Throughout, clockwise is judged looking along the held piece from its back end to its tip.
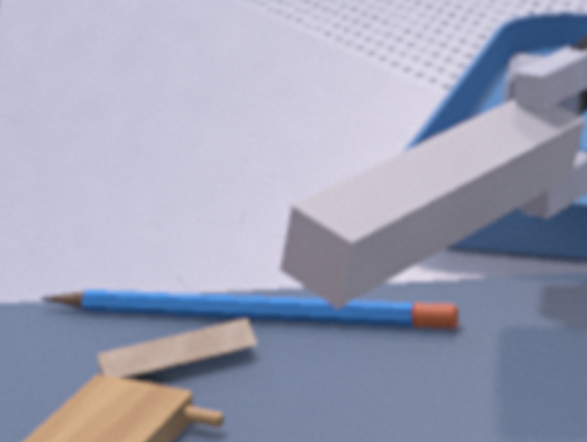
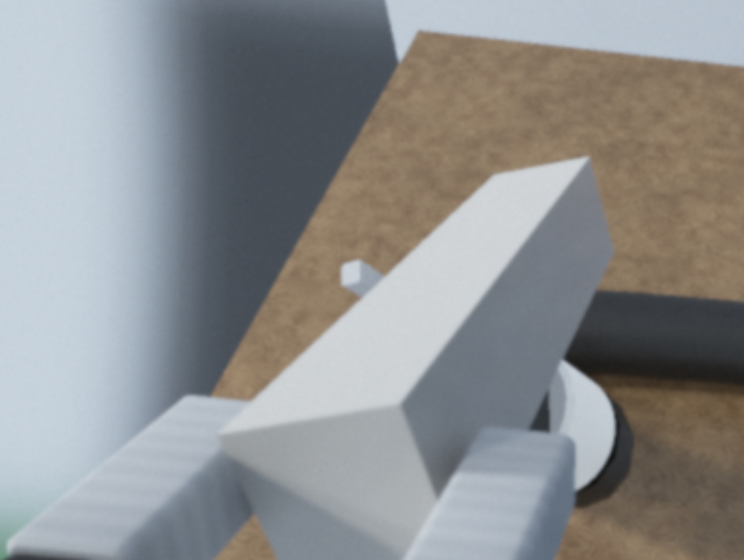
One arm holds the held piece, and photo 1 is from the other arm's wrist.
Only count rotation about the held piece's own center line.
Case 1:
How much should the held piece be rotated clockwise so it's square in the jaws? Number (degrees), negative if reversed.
+17
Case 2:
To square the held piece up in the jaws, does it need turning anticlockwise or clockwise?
Clockwise
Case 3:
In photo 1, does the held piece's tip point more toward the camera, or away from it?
Toward
